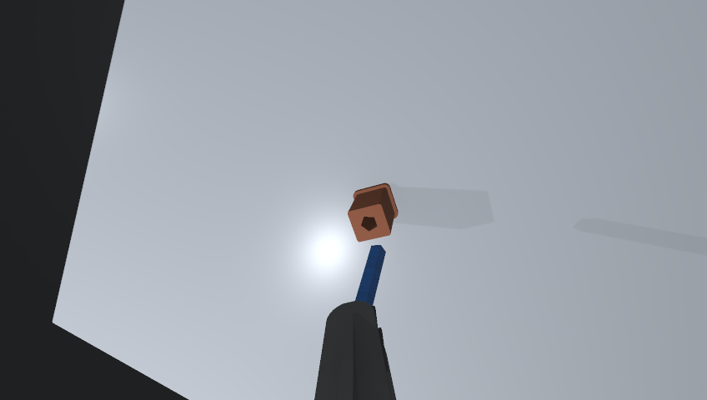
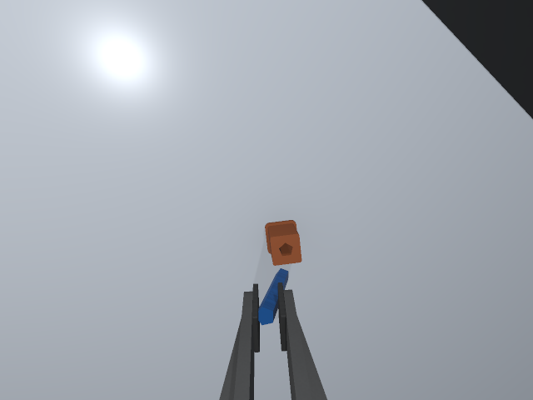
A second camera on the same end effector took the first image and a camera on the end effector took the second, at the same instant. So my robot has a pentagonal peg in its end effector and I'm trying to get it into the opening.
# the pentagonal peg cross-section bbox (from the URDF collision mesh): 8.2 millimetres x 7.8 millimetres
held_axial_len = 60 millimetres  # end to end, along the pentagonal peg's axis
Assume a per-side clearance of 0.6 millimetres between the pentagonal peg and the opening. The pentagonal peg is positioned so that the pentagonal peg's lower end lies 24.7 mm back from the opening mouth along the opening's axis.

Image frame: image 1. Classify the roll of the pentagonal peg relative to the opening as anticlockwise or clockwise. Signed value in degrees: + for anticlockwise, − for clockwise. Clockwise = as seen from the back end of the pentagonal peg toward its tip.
11
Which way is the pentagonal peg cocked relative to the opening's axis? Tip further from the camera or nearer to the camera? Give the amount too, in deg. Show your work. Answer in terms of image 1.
If it were straight, the pentagonal peg would be seen about 30° from end-on
It's seen about 44° from end-on
Its back end leans 44 - 30 = 14° further from the camera, so its tip points nearer to the camera
=> 14° nearer
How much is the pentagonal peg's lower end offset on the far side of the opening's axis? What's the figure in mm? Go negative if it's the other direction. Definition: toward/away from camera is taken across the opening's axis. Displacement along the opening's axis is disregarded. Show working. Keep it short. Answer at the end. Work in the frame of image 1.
Image 1: tip at [377, 250], opening at [369, 223]
Image 2: tip at [282, 274], opening at [286, 249]
Let g be the gap along the axis, d the offset away from image 1's camera, and s the offset to the right in image 1
s ≈ 8.6 mm
In image 1 it looks 11.5 mm out along the axis: 0.44 g + 0.9 d - 0.04 s = 11.5
In image 2 it looks 13.6 mm out along the axis: 0.35 g - 0.66 d + 0.66 s = 13.6
Solving: g = 24.7 mm, d = 1.1 mm
=> 1.1
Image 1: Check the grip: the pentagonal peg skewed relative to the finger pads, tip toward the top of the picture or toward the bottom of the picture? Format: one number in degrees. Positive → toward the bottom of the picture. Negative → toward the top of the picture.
-11
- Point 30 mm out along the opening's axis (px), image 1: [360, 248]
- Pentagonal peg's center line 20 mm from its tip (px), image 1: [369, 279]
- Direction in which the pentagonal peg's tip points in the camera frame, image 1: [0.24, -0.57, 0.79]
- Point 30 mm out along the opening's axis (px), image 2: [291, 266]
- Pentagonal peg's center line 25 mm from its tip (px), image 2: [276, 288]
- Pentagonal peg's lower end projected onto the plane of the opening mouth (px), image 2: [279, 260]
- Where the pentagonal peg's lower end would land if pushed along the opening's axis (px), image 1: [383, 229]
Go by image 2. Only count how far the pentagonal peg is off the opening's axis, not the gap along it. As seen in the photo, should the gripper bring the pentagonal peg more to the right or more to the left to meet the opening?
It should bring it more to the right.
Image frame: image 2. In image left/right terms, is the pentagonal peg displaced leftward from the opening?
Yes
